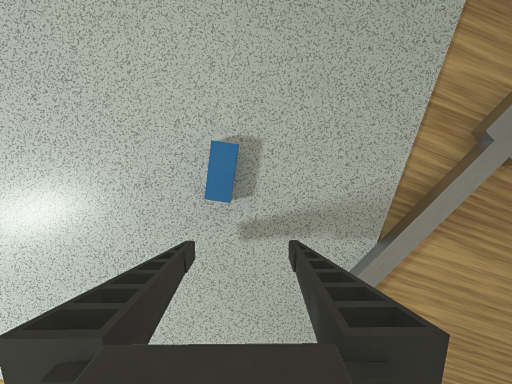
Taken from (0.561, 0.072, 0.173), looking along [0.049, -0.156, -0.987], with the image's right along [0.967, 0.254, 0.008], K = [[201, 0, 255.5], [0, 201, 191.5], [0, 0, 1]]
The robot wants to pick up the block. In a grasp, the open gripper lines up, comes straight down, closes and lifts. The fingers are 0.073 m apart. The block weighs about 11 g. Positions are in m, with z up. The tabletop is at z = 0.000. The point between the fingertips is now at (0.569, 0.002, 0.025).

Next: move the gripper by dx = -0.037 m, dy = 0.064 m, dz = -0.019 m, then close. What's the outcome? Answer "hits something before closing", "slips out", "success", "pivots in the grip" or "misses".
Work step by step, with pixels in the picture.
Open fingertips: (173, 156) and (262, 156)
Their height above the table: 0.006 m
Way in: clear.
The fingers overlap it by 0.007 m from their tips.
Width at the pads: 0.021 m
Once gripped, the pads press on it head-on.
Weight: about 11 g
Center of mass: (222, 171), 0.013 m horizontally from the middle of where it's gripped
The pads can hold that.
Answer: success

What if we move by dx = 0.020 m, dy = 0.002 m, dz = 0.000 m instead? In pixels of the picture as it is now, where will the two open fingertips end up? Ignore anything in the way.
(220, 252) and (313, 252)

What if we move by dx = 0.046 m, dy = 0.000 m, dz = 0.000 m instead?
(252, 263) and (343, 262)

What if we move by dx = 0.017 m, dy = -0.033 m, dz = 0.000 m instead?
(207, 291) and (297, 290)

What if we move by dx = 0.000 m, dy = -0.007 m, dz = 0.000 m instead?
(193, 257) and (286, 256)

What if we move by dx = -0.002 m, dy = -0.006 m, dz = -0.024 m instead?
(199, 242) and (280, 242)
